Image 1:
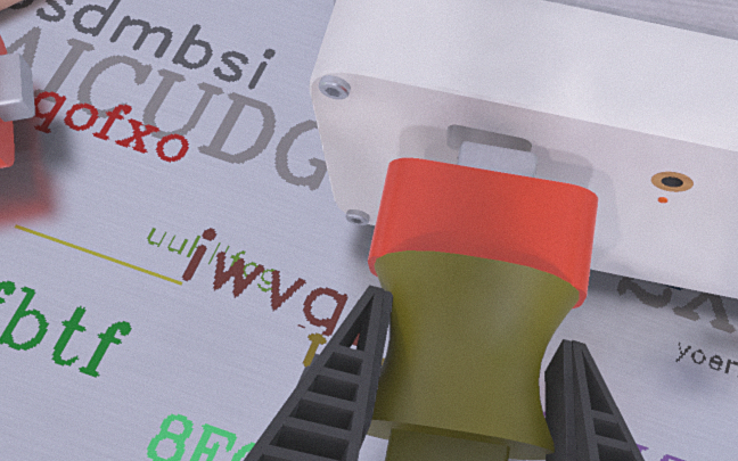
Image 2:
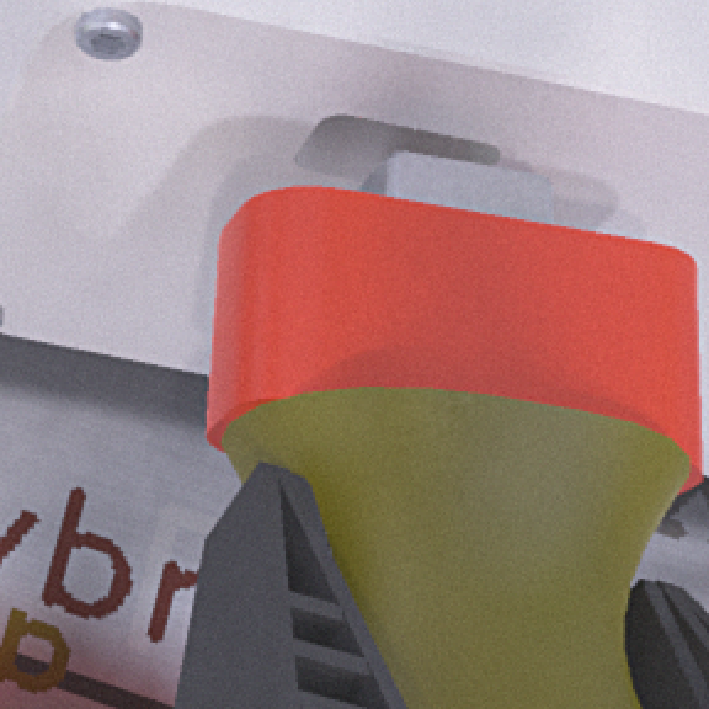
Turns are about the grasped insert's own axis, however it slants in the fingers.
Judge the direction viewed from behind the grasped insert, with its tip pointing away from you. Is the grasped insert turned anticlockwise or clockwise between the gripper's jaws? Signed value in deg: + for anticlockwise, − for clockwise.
12

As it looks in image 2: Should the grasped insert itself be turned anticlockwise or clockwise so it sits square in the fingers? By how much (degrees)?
12° clockwise

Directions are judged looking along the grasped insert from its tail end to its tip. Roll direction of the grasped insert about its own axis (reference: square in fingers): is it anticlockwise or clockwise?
Anticlockwise
